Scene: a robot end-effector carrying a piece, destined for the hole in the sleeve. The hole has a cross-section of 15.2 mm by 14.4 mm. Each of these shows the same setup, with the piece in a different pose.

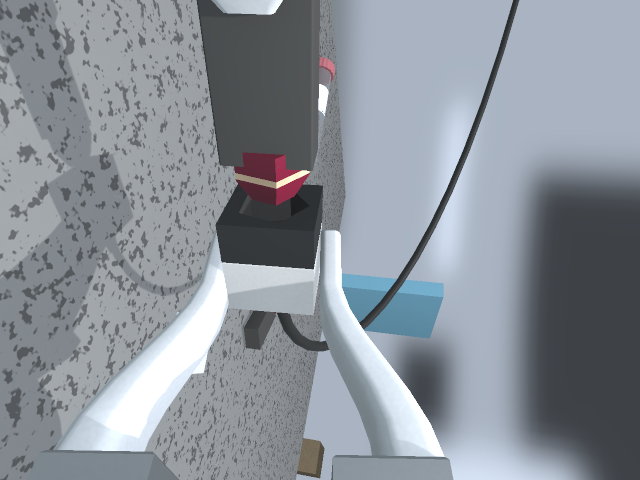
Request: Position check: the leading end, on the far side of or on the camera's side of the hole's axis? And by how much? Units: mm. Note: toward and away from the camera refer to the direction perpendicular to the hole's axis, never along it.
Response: 0 mm

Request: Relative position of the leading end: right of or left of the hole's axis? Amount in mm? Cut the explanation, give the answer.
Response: 0 mm

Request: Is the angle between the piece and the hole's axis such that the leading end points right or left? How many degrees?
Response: 0 degrees
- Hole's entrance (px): (273, 203)
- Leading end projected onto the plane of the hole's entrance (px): (273, 203)
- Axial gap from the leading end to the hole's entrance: 2 mm

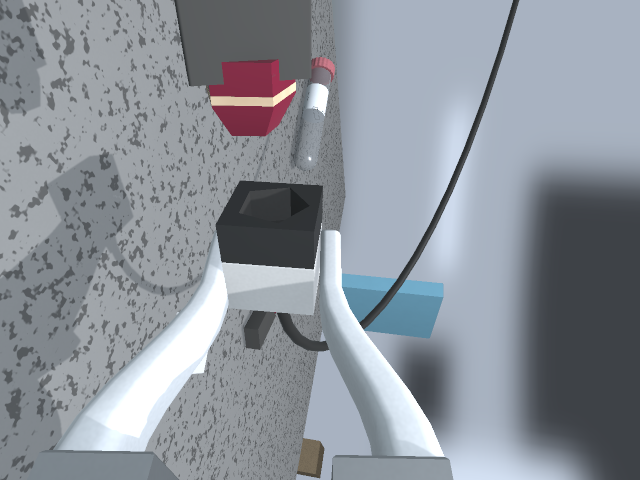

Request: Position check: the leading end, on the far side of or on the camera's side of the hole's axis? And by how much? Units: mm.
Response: Camera's side, 9 mm

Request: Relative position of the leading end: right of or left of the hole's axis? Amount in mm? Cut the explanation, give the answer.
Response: Left, 3 mm

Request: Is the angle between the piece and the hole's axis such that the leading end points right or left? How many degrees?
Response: 0 degrees
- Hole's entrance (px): (273, 203)
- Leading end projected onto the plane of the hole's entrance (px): (260, 226)
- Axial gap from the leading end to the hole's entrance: 20 mm

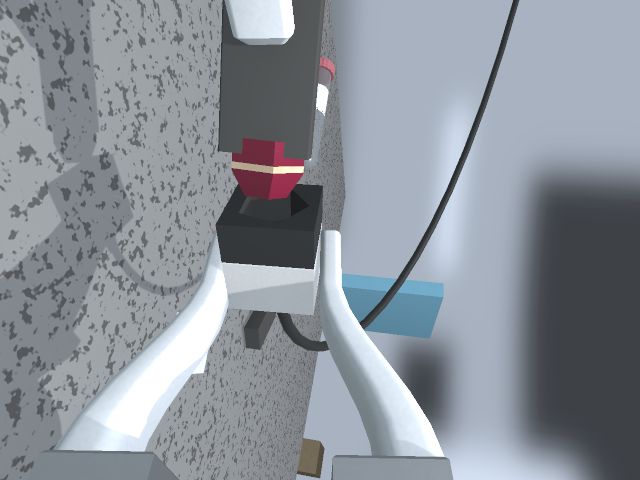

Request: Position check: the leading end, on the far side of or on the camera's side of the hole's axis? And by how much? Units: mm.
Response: 0 mm

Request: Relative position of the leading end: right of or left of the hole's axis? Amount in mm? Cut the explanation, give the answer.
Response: Left, 2 mm

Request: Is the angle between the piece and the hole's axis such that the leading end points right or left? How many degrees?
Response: Left, 7 degrees
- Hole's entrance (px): (273, 203)
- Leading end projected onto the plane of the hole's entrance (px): (265, 202)
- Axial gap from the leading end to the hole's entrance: 2 mm

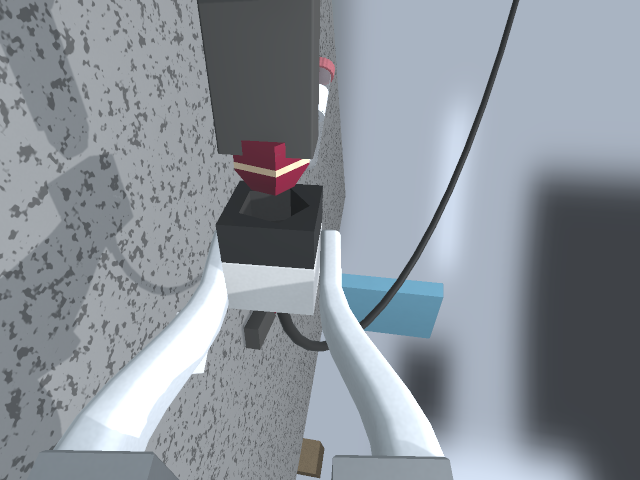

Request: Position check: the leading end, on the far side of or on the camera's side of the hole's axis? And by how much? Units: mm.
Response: 0 mm

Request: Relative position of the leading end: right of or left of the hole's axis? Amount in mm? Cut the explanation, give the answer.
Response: 0 mm

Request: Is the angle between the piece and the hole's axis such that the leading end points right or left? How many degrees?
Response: 0 degrees
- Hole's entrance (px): (273, 203)
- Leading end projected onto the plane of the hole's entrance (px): (273, 203)
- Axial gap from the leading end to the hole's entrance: 5 mm

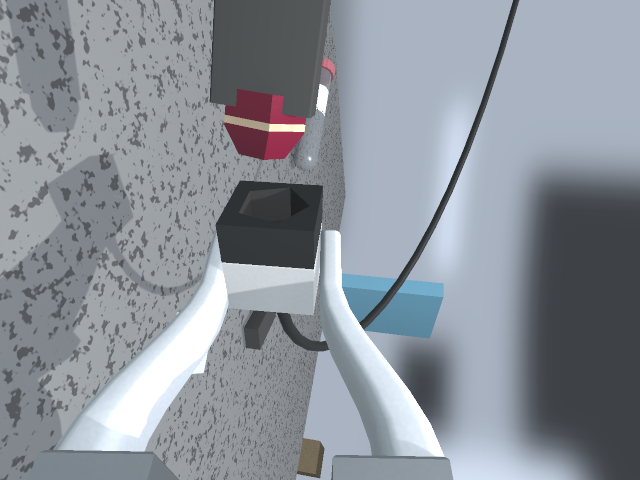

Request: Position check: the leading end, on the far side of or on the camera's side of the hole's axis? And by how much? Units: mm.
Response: Camera's side, 2 mm

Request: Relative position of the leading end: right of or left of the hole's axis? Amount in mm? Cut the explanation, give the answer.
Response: Left, 2 mm

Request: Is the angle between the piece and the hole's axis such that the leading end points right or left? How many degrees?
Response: Left, 9 degrees
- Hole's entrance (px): (273, 203)
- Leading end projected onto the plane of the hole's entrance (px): (265, 207)
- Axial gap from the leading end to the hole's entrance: 12 mm

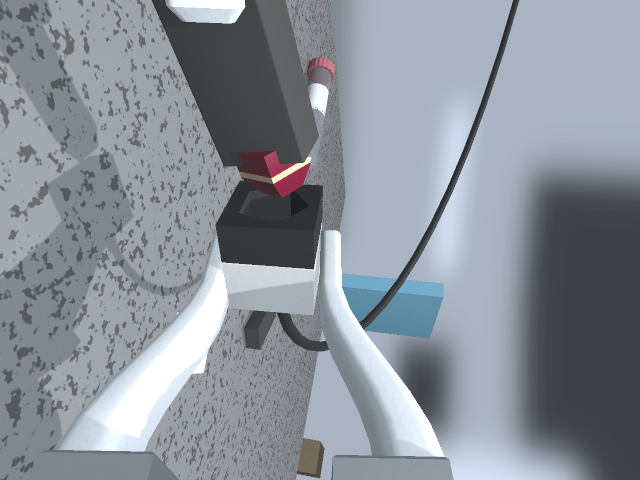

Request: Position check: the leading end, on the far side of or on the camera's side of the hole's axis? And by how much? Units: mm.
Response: Far side, 3 mm

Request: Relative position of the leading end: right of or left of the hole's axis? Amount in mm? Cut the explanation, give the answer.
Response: Right, 2 mm

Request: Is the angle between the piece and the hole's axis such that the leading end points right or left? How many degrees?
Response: Right, 14 degrees
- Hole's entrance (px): (273, 203)
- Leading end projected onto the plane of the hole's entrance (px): (283, 195)
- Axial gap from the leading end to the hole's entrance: 2 mm

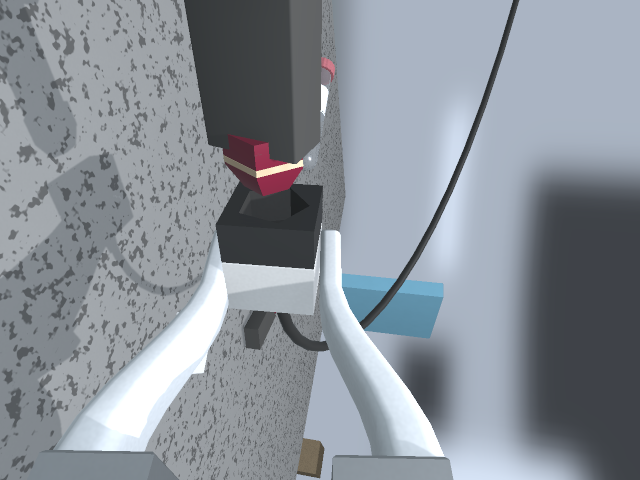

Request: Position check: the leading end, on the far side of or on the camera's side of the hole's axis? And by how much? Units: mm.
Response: Camera's side, 4 mm

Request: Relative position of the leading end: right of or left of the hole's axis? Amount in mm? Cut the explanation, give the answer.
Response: Left, 1 mm

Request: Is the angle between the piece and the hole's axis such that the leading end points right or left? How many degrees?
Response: Right, 1 degree
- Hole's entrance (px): (273, 203)
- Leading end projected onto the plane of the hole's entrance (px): (270, 213)
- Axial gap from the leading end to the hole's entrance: 7 mm

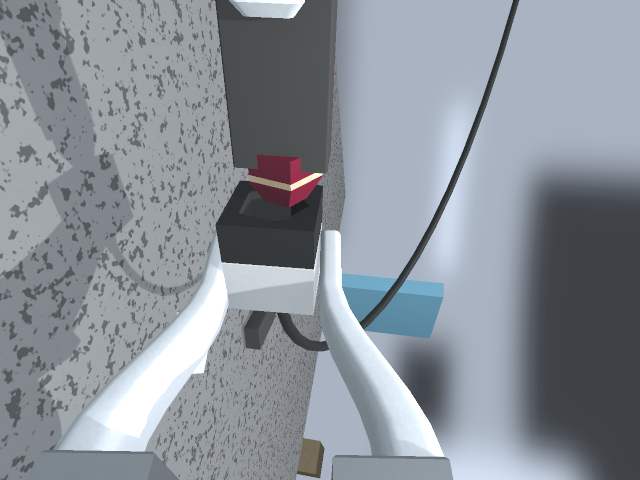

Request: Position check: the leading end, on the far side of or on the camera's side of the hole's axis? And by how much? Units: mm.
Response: 0 mm

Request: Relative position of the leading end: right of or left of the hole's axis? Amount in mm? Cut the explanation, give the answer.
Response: Right, 3 mm

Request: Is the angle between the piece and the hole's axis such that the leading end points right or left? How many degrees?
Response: 0 degrees
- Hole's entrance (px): (273, 203)
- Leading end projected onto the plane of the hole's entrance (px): (285, 204)
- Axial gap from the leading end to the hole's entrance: 2 mm
